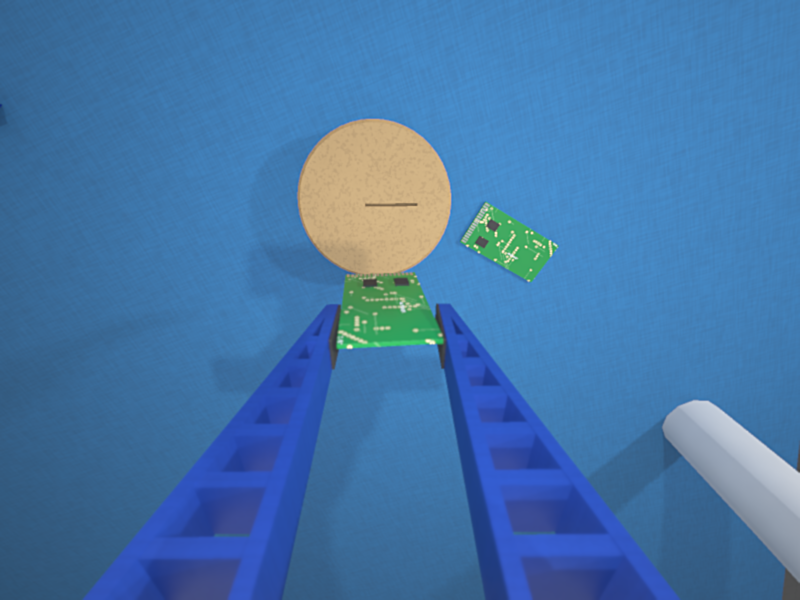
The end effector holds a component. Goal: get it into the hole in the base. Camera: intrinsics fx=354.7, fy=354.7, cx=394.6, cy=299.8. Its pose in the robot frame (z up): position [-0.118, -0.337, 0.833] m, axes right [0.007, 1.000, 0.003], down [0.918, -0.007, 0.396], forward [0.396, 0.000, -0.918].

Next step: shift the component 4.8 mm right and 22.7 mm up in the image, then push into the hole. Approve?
No. Swing the component's rear end 5° left, pivoting on its tip. Then make that move, and push it straight in.
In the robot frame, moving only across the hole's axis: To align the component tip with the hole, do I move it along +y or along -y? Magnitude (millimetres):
5.0 mm +y
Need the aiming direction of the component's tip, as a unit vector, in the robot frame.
[0.00, -0.09, -1.00]
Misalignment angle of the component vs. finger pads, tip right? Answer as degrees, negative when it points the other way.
-5
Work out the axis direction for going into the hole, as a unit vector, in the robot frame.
[0.00, 0.00, -1.00]
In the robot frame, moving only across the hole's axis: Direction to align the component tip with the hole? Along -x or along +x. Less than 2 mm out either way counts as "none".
-x
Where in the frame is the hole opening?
x=391, y=204
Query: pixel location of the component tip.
x=380, y=274
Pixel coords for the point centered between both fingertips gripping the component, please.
x=388, y=317
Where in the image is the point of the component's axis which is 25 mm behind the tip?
x=383, y=294
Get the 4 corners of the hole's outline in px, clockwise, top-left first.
x=364, y=203, x=417, y=203, x=417, y=206, x=364, y=206
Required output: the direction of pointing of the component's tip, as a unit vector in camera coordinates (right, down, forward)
[-0.09, -0.39, 0.91]
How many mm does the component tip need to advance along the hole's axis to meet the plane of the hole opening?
Unclear from nearly end-on: about 62 to 87 mm. A side view would settle it.
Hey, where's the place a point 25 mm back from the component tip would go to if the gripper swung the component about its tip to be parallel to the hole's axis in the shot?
x=378, y=294
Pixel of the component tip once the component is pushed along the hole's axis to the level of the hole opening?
x=384, y=239
